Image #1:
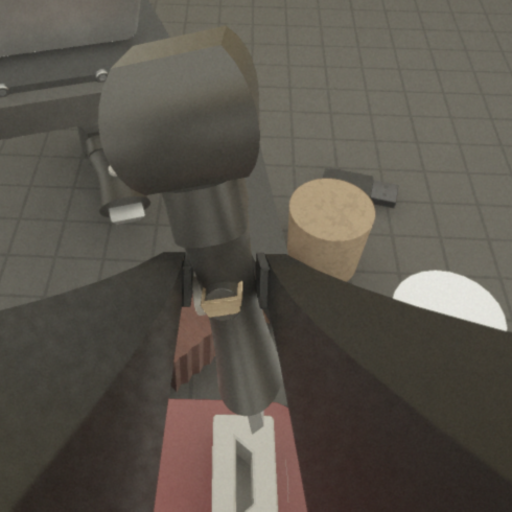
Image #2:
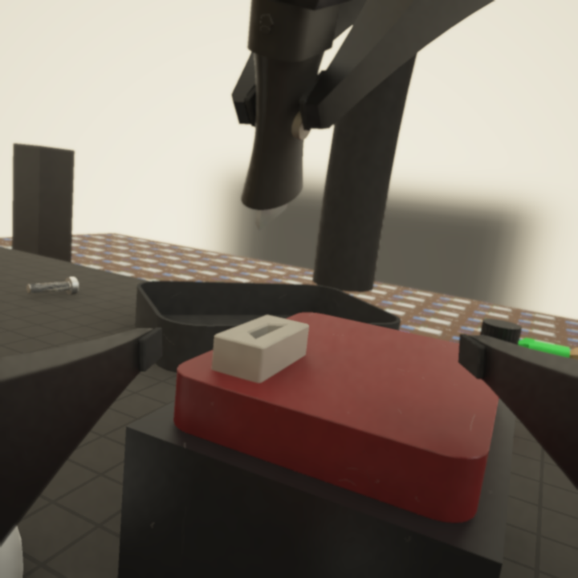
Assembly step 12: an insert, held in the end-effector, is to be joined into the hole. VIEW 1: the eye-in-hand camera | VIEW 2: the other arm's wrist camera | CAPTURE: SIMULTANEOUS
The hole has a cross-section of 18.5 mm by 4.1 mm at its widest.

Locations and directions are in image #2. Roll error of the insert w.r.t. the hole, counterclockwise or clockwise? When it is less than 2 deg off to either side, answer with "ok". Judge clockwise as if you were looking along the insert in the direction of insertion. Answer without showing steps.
ok
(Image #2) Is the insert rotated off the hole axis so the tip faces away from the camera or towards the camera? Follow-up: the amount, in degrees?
away, 28 deg
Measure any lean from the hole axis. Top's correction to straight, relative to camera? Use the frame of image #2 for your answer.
28° away from the camera.
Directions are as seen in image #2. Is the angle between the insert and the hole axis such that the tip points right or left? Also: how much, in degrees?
left, 1 deg
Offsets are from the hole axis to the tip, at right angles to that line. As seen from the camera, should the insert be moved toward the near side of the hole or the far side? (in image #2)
far
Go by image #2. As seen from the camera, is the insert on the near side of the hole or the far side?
near
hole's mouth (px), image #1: (244, 476)
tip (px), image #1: (258, 409)
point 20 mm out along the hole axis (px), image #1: (248, 440)
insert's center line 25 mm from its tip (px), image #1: (233, 303)
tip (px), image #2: (269, 218)
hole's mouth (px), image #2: (265, 329)
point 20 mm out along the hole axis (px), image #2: (272, 258)
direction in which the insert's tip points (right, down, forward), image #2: [-0.13, 0.77, 0.62]
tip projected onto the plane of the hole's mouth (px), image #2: (257, 329)
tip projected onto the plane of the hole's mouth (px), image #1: (250, 469)
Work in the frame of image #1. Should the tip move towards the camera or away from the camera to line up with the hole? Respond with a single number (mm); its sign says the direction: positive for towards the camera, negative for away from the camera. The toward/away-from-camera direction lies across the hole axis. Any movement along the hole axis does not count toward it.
+2.0
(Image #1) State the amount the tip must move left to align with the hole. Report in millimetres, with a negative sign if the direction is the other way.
+1.1
